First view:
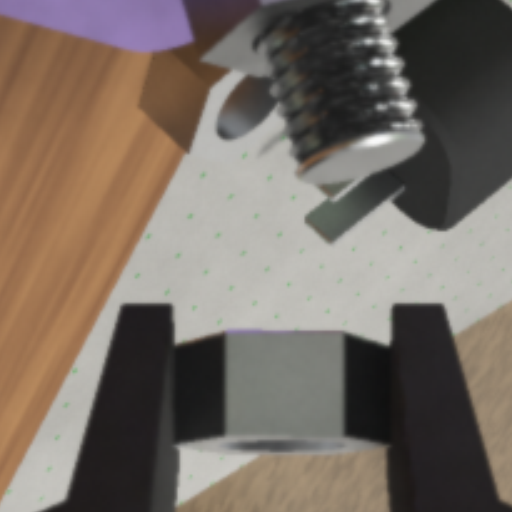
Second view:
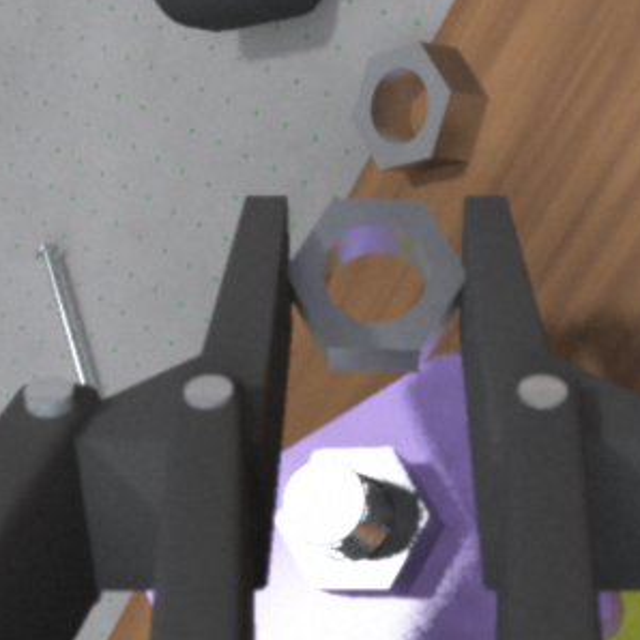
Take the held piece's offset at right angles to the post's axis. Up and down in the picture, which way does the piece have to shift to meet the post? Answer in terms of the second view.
Down
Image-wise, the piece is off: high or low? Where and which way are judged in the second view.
High
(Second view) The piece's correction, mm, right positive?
-10 mm
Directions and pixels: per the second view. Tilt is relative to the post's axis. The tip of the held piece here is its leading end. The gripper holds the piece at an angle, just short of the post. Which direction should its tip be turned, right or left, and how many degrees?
Right, 16 degrees
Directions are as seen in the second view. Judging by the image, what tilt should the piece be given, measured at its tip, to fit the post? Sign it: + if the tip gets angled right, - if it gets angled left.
16°
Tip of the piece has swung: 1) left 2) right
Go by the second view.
1
